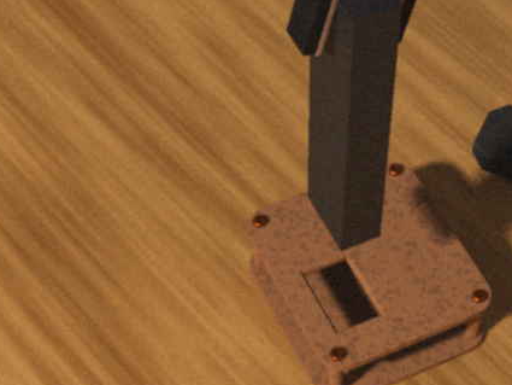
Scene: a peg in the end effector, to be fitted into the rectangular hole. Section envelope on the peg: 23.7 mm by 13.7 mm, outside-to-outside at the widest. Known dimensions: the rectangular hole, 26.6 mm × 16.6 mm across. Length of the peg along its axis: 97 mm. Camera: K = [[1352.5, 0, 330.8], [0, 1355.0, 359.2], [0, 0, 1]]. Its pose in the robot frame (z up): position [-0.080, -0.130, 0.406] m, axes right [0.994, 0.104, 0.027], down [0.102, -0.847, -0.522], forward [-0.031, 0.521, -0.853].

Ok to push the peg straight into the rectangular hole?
Yes. It's lined up and straight, so guide it straight in.

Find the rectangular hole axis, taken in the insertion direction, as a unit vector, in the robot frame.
[0.00, 0.00, -1.00]

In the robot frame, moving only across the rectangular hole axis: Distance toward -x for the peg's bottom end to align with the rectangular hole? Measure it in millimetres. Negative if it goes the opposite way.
-0.9

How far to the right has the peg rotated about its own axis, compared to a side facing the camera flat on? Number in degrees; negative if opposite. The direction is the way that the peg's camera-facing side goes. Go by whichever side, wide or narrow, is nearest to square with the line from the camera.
+29

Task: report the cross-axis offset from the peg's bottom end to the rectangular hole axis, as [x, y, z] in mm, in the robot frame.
[0.9, 0.2, 0.0]

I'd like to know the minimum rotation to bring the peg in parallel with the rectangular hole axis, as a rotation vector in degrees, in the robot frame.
[0, 0, 0]
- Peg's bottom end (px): [343, 216]
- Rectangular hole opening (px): [342, 292]
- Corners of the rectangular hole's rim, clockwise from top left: [302, 271], [346, 254], [381, 312], [337, 330]
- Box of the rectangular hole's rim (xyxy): [302, 254, 381, 330]
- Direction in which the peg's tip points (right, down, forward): [-0.03, 0.52, 0.85]
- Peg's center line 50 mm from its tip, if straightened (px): [349, 107]
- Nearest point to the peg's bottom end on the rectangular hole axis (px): [346, 216]
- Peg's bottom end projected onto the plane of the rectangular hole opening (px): [339, 292]
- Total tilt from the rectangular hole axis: 0 deg
